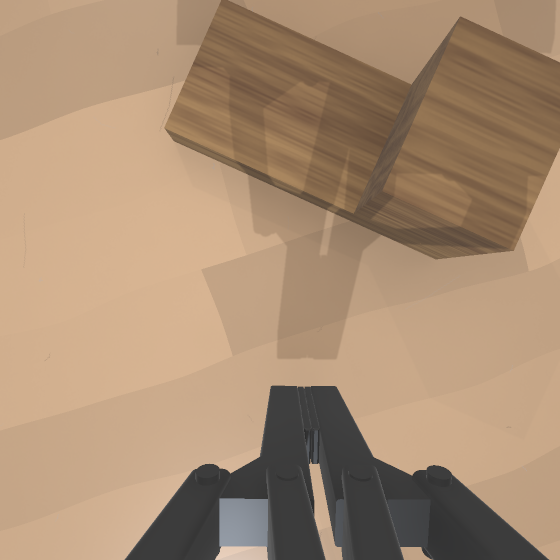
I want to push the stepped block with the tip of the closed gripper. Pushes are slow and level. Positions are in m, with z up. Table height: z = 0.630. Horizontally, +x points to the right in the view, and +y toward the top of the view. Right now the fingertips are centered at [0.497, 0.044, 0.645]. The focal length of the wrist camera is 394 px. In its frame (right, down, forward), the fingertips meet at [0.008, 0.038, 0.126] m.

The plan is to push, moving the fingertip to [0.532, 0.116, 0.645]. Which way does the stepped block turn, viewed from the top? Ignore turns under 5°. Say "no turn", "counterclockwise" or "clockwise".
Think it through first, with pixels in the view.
The push goes from [303, 400] to [413, 175].
In the view, it goes mostly up.
The center of mass is at [387, 144].
The push's line passes right of the center of mass.
Pushing up, right of the center of mass, turns it counterclockwise.
Answer: counterclockwise

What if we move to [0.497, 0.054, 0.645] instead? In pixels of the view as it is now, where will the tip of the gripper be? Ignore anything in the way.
[303, 368]

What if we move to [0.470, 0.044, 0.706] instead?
[171, 518]
